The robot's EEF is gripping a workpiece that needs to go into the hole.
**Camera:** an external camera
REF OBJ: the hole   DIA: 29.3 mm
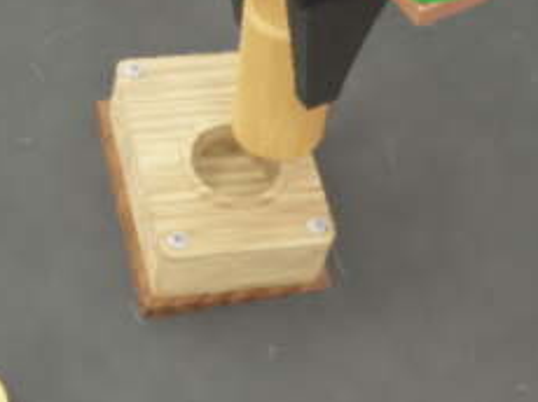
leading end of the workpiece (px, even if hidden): (277, 130)
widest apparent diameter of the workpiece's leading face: 78 px
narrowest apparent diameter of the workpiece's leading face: 57 px
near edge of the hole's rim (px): (224, 195)
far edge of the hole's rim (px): (246, 125)
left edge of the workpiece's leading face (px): (239, 122)
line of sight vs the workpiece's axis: 44 deg
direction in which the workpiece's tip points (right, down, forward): [-0.04, 0.56, 0.83]
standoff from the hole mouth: 3.2 mm
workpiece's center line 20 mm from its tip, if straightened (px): (290, 90)
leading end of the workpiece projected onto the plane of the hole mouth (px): (275, 136)
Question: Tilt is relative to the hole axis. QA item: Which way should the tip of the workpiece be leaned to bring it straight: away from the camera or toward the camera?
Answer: The tip should be leaned 4° away from the camera.
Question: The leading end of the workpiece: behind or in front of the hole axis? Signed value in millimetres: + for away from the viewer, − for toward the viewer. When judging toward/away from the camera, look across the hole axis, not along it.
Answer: 13.8
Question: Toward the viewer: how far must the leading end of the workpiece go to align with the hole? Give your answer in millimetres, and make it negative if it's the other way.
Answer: 13.8
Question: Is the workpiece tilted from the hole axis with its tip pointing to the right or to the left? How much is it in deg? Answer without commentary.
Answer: right, 7 deg
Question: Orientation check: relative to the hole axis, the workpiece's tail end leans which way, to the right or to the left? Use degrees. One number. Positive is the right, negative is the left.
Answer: -7
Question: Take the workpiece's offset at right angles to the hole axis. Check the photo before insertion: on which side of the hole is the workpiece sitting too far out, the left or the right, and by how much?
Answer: The right, 9.7 mm
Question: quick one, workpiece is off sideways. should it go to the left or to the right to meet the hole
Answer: to the left
